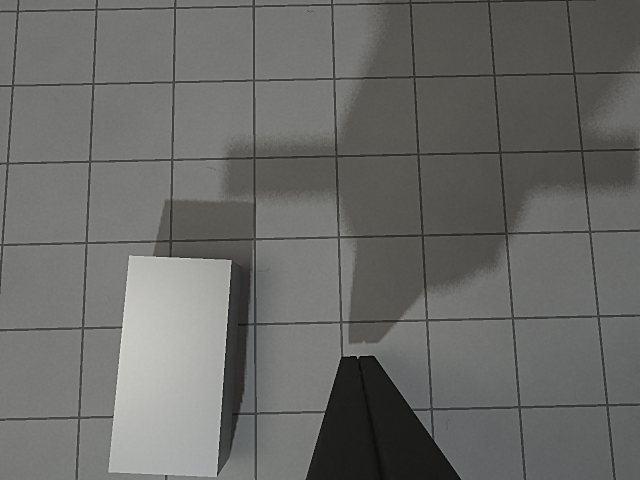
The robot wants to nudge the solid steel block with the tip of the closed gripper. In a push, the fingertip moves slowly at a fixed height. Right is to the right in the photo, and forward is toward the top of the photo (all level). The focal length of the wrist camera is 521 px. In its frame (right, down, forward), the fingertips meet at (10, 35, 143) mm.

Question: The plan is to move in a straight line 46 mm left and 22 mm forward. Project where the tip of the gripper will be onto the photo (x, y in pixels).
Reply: (191, 289)

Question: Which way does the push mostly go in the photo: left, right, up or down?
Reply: left

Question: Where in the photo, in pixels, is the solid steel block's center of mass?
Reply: (181, 360)

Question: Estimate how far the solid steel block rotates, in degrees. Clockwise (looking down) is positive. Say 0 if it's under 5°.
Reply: -30

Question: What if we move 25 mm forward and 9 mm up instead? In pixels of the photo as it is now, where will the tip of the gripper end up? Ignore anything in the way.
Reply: (359, 274)

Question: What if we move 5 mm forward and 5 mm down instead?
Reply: (356, 348)
